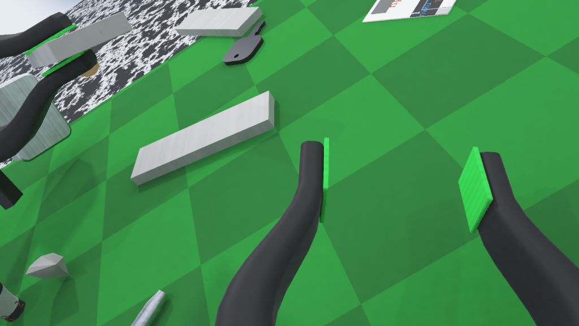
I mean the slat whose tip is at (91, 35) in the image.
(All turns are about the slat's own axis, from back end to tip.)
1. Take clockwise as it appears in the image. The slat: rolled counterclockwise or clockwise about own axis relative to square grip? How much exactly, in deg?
Clockwise, 7.8°
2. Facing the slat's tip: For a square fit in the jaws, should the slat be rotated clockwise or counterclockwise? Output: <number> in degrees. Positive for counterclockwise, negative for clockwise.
7.8
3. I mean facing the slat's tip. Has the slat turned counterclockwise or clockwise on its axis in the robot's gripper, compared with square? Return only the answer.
Clockwise
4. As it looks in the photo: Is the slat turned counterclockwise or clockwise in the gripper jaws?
Clockwise
